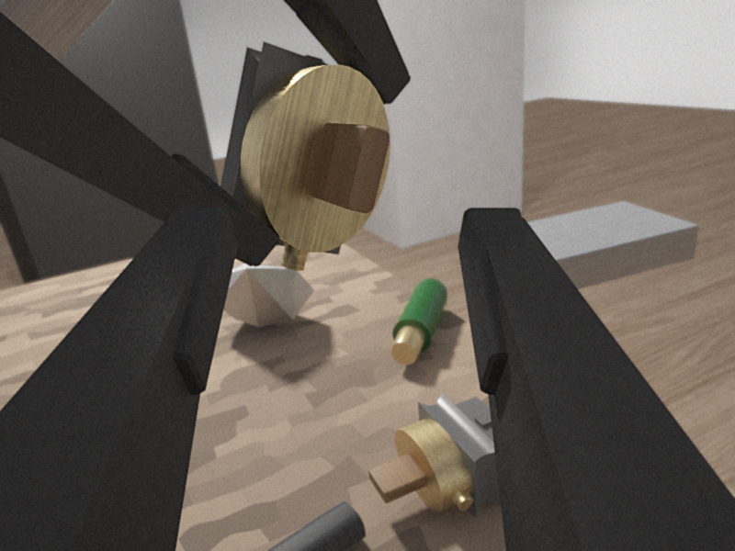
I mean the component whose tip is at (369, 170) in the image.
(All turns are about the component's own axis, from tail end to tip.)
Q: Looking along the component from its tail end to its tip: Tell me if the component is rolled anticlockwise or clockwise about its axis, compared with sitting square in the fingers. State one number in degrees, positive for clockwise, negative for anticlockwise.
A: 29.0
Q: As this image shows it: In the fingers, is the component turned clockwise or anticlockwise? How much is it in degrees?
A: anticlockwise, 29.0°
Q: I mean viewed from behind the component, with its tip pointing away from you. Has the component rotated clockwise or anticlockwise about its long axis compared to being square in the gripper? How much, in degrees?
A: clockwise, 29.0°
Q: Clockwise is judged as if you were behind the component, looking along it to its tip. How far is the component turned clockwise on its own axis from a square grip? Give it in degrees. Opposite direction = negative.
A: 29.0
